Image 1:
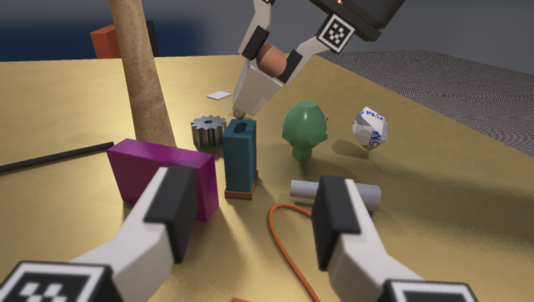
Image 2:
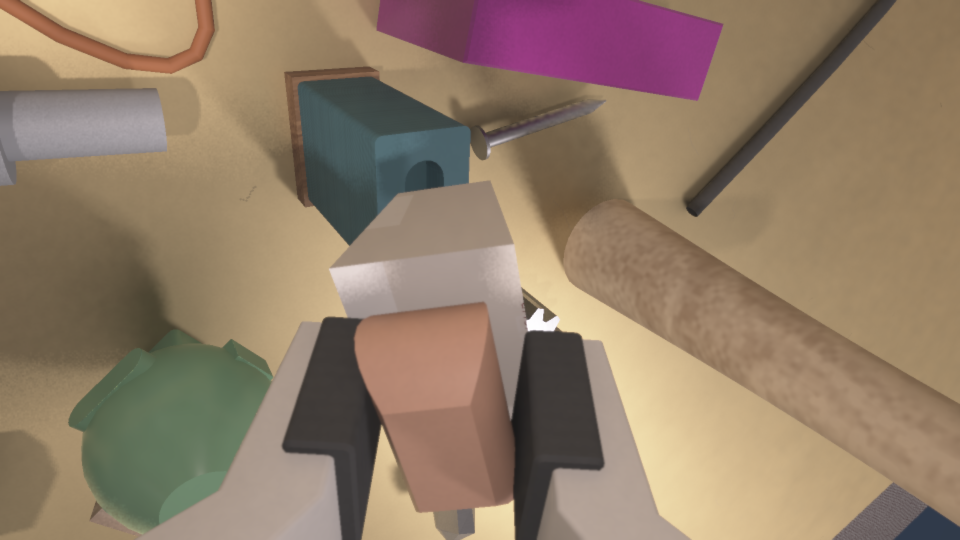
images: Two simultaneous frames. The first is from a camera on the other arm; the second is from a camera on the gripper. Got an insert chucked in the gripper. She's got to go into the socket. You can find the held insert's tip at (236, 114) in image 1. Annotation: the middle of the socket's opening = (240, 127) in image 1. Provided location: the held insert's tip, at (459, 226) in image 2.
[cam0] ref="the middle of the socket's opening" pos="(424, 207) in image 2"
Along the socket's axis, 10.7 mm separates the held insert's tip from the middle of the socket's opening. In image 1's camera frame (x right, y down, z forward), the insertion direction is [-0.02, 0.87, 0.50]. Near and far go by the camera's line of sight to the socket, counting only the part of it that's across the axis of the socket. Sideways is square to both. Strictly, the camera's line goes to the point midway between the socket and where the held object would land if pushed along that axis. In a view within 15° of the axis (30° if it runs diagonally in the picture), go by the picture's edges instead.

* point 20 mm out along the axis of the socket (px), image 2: (475, 248)
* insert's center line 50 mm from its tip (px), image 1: (274, 51)
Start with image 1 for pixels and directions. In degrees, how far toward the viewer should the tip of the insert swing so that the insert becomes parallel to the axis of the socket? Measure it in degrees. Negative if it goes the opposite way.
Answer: -1
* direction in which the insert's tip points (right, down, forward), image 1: [-0.54, 0.77, 0.35]
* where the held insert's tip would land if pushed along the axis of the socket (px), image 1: (237, 127)
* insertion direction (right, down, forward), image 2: [-0.51, -0.43, 0.75]
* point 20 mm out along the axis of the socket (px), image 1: (239, 101)
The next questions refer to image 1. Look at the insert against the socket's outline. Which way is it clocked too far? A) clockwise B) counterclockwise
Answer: B
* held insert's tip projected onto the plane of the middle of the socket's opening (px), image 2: (433, 205)
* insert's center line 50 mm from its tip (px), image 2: (444, 447)
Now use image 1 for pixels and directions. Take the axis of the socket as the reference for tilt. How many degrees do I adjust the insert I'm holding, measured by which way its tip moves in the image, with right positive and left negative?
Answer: 32°
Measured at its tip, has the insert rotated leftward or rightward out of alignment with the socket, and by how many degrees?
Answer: Leftward, 32°
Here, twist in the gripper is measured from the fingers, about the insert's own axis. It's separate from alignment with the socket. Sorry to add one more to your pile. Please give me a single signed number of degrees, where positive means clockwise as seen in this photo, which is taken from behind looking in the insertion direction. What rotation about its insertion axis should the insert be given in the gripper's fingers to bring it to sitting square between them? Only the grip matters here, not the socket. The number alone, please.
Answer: 14
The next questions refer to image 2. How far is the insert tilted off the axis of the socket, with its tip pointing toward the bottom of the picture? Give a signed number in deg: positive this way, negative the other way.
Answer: -26
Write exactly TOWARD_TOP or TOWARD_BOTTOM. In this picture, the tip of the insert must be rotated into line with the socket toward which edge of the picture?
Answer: TOWARD_BOTTOM
